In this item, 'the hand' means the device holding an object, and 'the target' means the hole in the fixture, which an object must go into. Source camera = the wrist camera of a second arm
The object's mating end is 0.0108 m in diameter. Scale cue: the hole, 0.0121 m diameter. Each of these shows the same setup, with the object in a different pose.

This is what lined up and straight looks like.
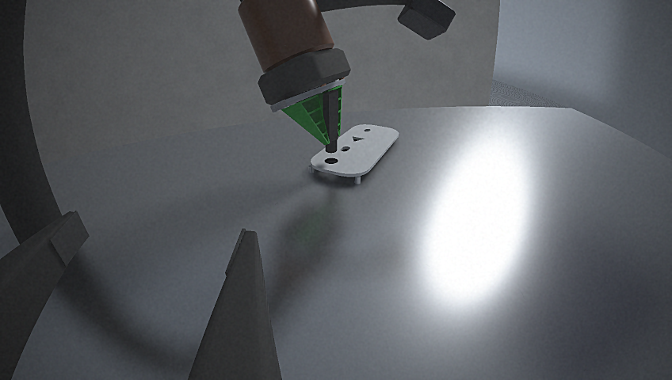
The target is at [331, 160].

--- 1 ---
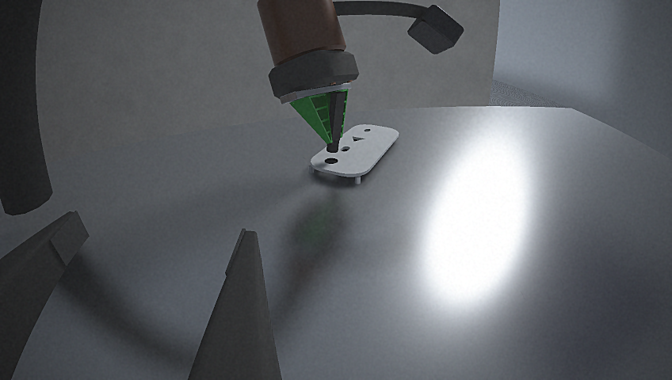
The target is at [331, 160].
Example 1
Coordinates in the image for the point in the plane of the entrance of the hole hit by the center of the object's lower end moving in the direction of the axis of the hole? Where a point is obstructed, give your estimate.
[332, 160]

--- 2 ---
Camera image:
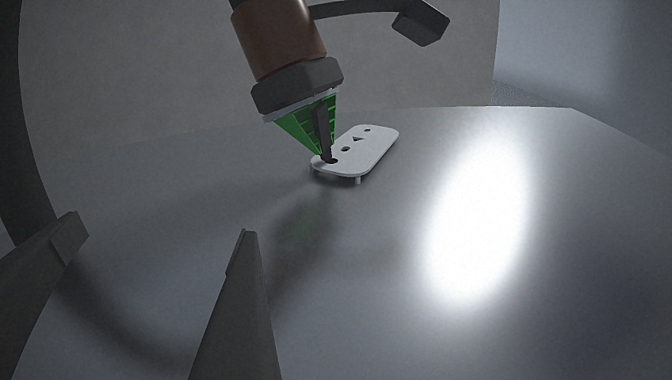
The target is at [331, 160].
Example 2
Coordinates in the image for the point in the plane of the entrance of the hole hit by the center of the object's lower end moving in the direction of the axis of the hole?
[326, 160]

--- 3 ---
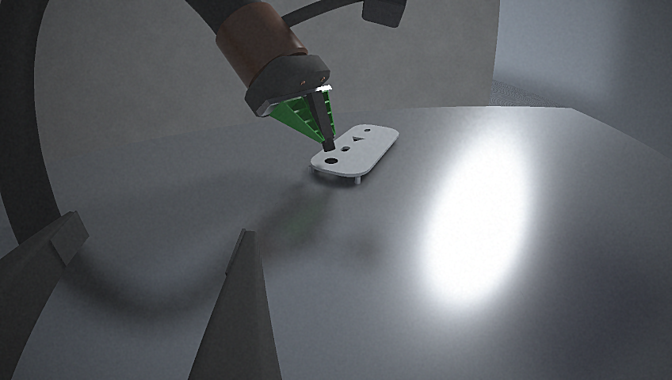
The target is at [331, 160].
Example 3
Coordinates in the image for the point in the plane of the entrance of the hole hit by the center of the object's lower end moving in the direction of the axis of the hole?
[330, 161]

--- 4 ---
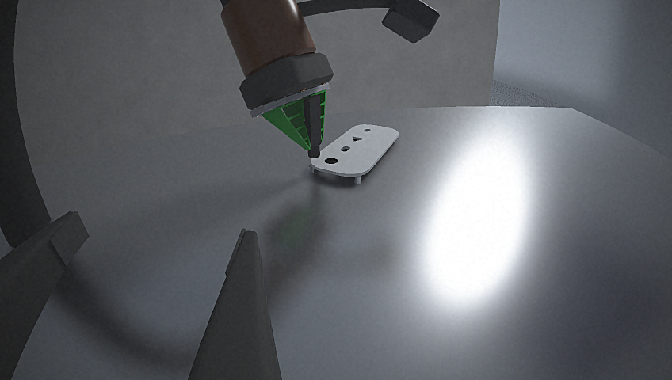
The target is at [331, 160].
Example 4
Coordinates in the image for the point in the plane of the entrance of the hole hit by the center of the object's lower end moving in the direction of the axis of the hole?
[314, 162]

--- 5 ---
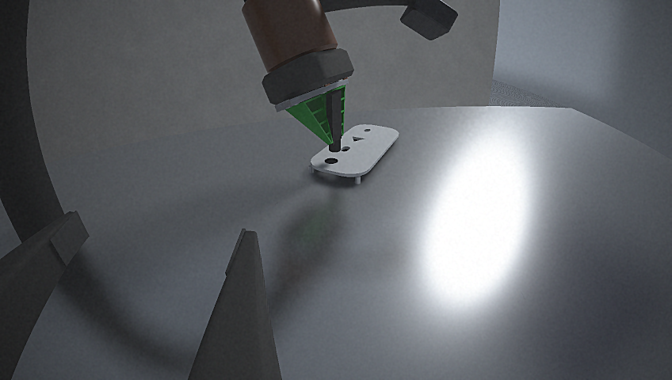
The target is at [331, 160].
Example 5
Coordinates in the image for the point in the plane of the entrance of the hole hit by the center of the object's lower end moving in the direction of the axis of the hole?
[334, 159]
